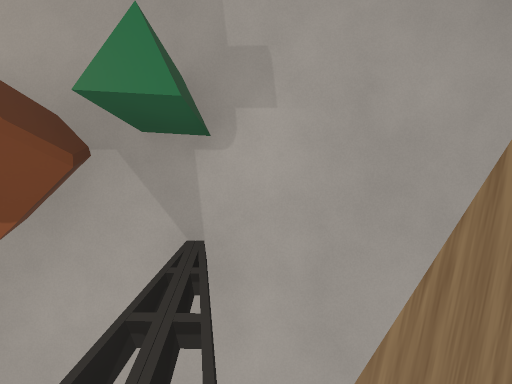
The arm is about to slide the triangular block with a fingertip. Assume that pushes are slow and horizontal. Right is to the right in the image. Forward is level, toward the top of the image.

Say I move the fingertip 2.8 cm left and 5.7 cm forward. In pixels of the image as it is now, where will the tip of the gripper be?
[132, 114]

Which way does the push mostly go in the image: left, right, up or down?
up

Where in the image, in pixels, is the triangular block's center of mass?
[159, 94]

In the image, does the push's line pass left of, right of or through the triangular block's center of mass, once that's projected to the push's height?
Left of it

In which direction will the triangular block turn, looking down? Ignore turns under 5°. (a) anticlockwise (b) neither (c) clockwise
c
